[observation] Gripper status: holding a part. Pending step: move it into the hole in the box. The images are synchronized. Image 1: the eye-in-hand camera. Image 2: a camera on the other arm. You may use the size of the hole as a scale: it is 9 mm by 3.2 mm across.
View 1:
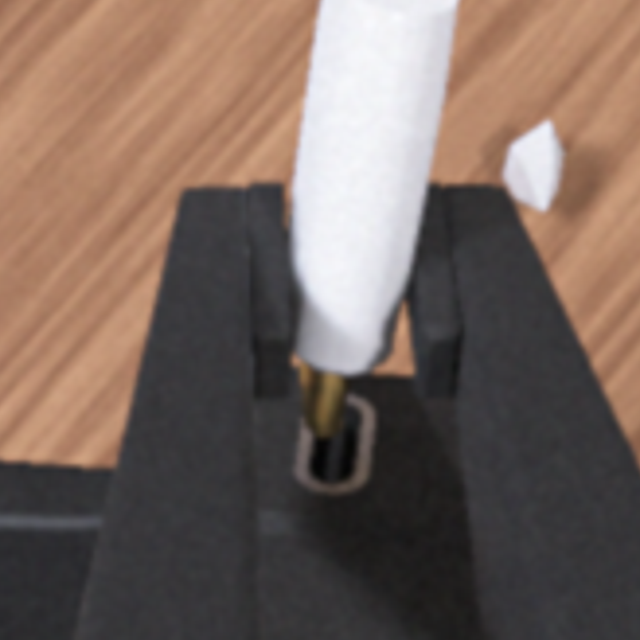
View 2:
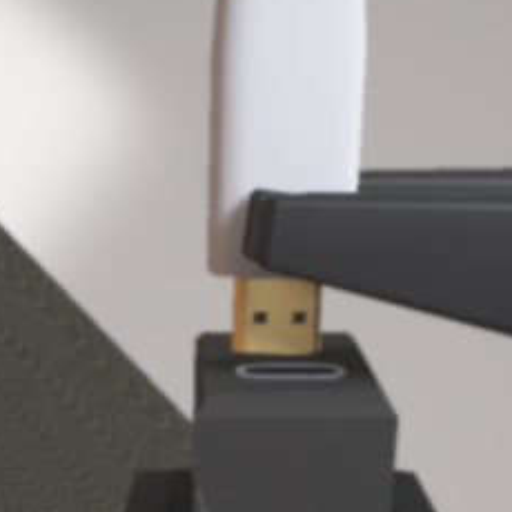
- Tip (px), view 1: (320, 399)
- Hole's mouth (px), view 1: (335, 442)
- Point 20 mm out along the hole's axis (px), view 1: (347, 179)
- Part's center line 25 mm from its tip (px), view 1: (377, 66)
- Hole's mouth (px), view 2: (290, 371)
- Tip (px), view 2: (275, 352)
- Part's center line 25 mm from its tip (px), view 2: (287, 60)
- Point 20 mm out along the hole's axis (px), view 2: (298, 149)
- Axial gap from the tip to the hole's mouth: 2.2 mm
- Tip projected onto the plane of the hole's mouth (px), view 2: (274, 375)
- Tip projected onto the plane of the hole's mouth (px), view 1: (319, 426)
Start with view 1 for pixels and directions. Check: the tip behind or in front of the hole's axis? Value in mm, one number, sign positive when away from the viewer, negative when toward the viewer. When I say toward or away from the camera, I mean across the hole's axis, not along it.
1.7
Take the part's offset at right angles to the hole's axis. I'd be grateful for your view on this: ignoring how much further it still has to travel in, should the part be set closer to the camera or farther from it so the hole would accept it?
closer
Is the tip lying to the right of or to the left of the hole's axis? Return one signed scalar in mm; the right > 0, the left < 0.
-1.1
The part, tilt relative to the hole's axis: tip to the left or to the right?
Left
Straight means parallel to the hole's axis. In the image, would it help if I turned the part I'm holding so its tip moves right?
Yes
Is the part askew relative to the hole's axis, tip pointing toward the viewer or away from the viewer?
Away
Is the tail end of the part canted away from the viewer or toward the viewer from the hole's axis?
Toward
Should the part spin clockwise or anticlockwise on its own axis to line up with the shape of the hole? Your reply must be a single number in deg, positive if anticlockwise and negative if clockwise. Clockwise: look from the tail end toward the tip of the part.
-8.6
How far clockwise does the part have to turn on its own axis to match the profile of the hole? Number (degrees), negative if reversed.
8.6
